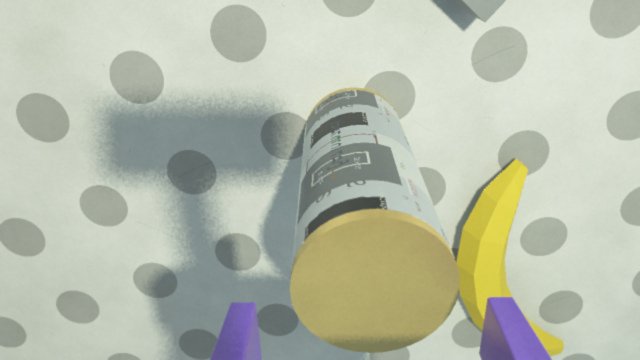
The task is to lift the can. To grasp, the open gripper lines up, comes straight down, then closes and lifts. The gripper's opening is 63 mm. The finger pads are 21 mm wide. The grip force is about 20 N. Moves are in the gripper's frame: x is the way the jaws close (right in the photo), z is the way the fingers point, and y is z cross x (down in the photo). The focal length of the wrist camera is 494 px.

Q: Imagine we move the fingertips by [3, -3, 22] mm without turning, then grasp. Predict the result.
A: It's held firmly, and lifts cleanly.

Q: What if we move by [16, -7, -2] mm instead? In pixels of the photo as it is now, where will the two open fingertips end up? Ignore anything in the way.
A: [314, 315] and [547, 310]

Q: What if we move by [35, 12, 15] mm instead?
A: [375, 323] and [574, 319]

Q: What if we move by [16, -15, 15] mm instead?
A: [314, 257] and [529, 252]

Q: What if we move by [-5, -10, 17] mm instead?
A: [246, 265] and [454, 261]

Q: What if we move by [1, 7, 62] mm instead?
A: [282, 232] and [440, 228]
